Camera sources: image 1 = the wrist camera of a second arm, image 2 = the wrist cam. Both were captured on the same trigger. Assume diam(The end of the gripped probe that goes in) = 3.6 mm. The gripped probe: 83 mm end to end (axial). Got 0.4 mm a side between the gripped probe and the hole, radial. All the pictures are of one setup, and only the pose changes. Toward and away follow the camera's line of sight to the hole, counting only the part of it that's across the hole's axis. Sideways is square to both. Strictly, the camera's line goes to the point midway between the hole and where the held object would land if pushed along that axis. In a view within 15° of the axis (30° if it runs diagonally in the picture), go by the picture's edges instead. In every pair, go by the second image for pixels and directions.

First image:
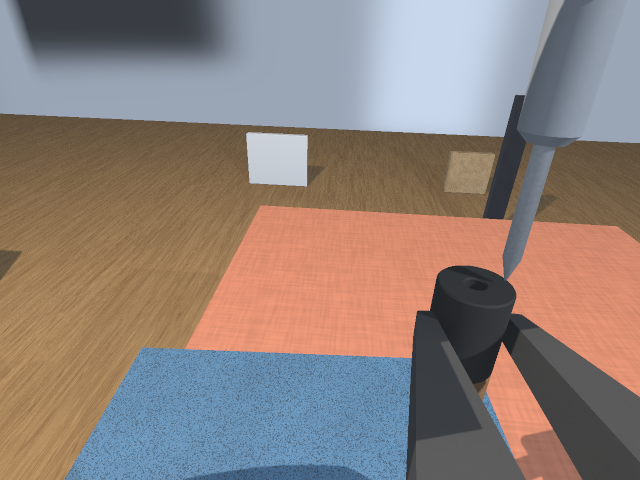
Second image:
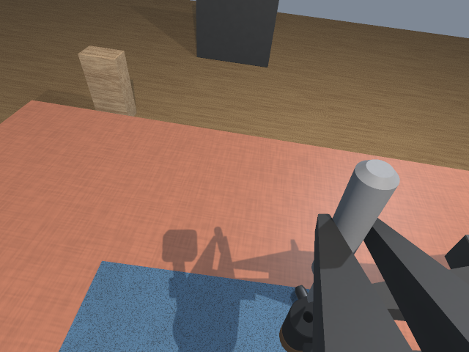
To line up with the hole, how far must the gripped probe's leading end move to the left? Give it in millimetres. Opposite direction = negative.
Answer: -3.1
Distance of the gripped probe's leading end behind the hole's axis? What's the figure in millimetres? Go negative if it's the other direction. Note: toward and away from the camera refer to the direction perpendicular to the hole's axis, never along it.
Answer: +5.1
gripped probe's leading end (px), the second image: (308, 302)
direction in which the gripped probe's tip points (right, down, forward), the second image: [-0.02, 0.71, 0.71]
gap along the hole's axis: 1.5 mm

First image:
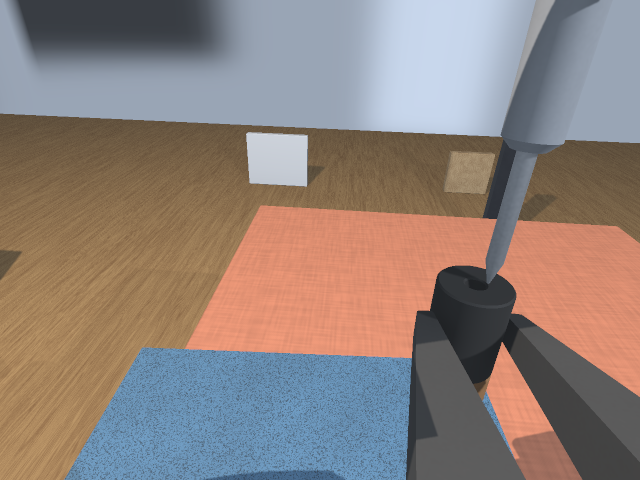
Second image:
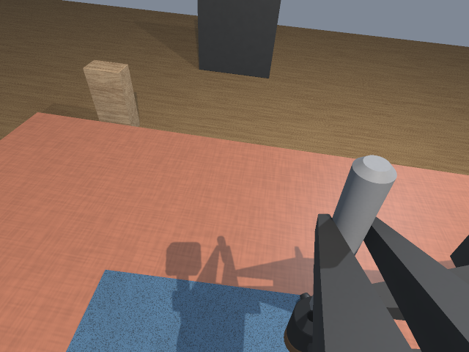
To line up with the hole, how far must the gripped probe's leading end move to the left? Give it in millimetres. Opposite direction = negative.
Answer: -1.6
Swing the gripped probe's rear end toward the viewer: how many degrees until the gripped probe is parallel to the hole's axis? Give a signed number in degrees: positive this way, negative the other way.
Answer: +1
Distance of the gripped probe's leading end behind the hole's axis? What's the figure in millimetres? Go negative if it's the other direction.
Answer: +2.2
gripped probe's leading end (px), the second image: (311, 309)
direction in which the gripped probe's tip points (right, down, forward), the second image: [-0.01, 0.75, 0.66]
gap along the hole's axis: 0.2 mm

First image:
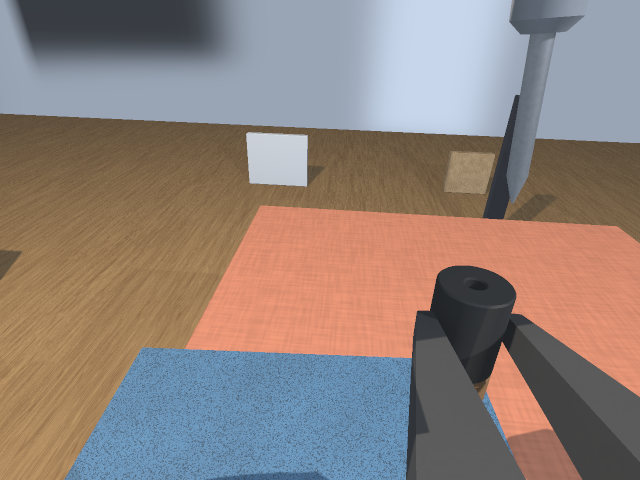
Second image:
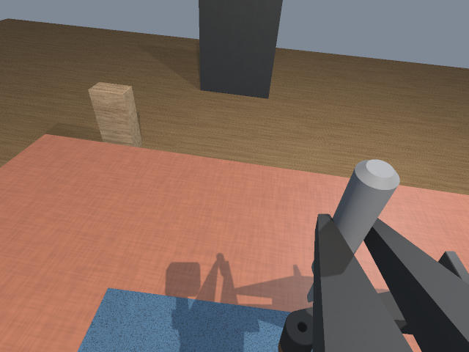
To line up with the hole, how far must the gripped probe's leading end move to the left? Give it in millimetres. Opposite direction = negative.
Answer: -1.4
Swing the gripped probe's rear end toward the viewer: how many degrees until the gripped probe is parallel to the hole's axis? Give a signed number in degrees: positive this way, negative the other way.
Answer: -5
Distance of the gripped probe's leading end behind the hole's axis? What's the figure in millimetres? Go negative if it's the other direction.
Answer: +2.7
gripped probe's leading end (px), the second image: (308, 302)
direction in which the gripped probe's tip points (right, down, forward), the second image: [-0.02, 0.71, 0.71]
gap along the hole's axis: 18.9 mm

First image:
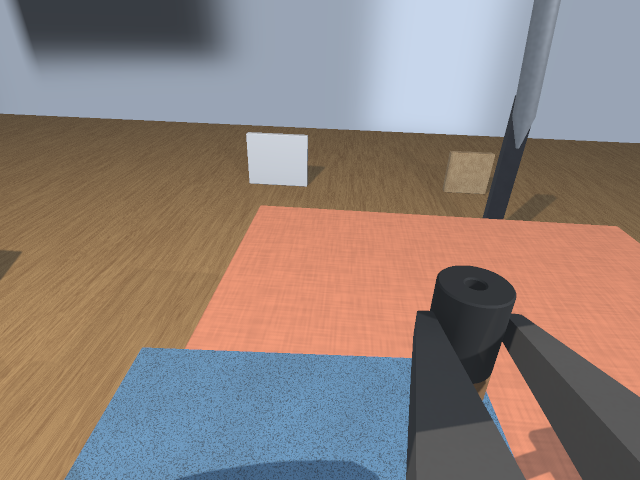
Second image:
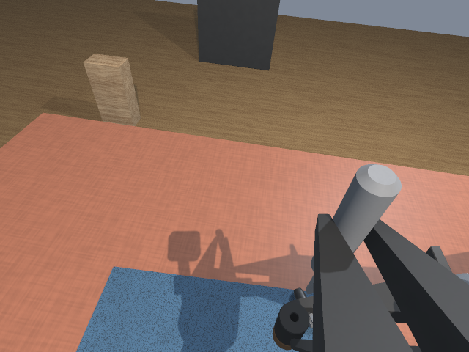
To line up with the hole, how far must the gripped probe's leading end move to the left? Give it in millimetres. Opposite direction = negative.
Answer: +0.6
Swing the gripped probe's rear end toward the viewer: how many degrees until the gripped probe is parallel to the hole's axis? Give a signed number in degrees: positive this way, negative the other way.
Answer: -3
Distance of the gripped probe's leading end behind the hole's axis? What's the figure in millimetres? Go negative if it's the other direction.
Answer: +1.0
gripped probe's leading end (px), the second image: (307, 293)
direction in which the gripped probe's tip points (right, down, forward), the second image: [-0.01, 0.66, 0.75]
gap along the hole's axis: 29.7 mm
